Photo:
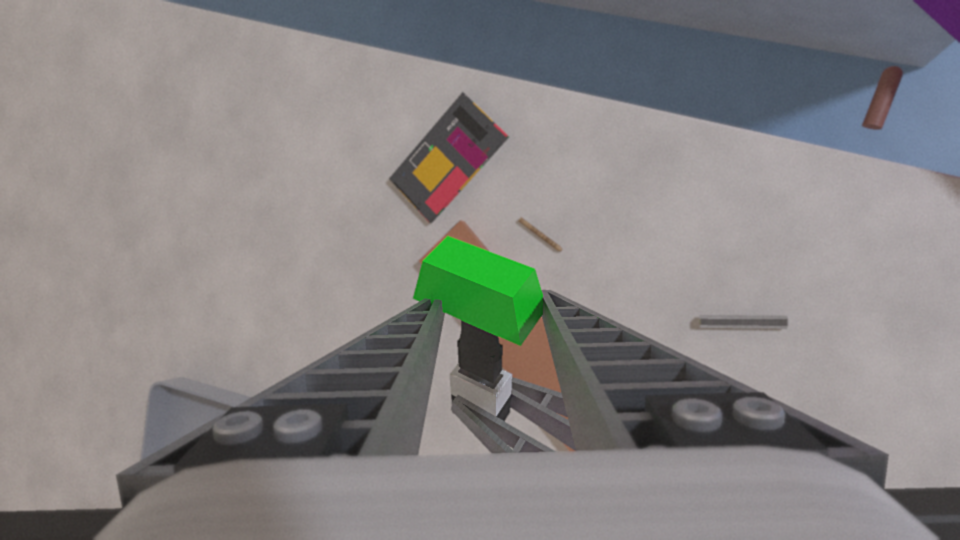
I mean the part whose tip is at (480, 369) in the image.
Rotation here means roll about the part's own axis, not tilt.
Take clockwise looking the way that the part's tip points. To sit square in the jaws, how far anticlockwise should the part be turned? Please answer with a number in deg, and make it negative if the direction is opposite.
31
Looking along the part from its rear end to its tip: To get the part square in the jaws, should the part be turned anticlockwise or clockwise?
anticlockwise
